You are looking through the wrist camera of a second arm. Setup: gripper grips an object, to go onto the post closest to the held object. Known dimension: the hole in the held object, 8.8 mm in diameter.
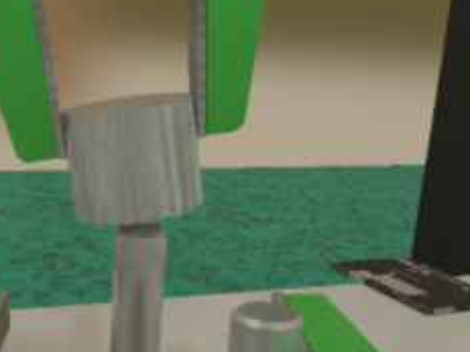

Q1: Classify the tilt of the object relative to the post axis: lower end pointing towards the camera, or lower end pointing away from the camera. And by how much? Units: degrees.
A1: away, 2 degrees
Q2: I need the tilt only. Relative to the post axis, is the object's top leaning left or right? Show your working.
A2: Lower end at (139, 206)
10 mm back along its center line: (131, 146)
If it were straight, that would be at (143, 146)
The difference has a component of 11.1 px left
At about 6.21 px/mm, that's 11.1 / 6.21 = 1.8 mm
Its top leans asin(1.8 / 10) = 10° that way, so its lower end points right
Final answer: left
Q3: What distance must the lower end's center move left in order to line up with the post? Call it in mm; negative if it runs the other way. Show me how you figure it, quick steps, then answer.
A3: Lower end at (139, 206), post at (141, 227)
Gap along the axis ≈ 2.9 mm
Pushed straight on, it lands at (139, 223)
Its miss has a component of 2.3 px left
Scale that way ≈ 6.08 px/mm
Offset = 2.3 / 6.08 = 0.4 mm
Final answer: -0.4
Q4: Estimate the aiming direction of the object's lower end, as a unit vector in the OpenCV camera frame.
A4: [0.13, 0.94, 0.32]
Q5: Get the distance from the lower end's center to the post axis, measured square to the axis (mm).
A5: 2.3 mm
